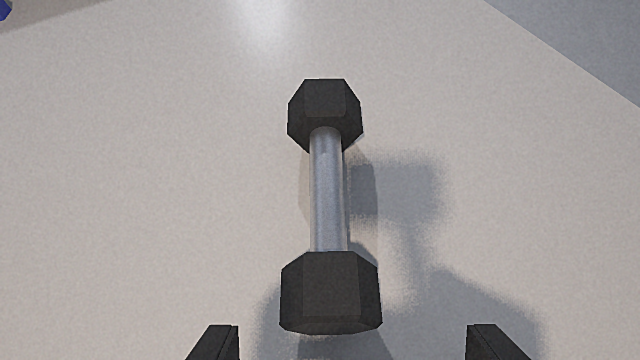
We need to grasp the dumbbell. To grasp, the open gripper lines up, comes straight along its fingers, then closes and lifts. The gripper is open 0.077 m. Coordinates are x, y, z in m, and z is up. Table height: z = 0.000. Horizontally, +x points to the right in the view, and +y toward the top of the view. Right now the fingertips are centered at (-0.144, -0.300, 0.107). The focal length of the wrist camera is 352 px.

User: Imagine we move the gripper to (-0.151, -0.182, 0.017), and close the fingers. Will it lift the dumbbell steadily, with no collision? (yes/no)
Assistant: yes
